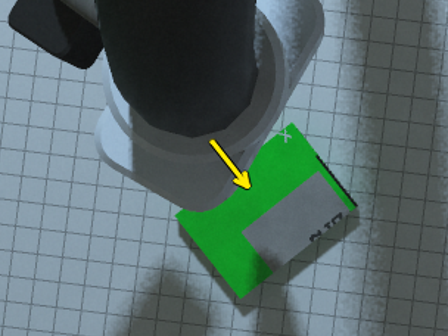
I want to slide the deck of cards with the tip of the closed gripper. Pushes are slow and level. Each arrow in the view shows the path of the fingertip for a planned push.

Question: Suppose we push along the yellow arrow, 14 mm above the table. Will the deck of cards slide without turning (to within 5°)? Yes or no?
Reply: Yes
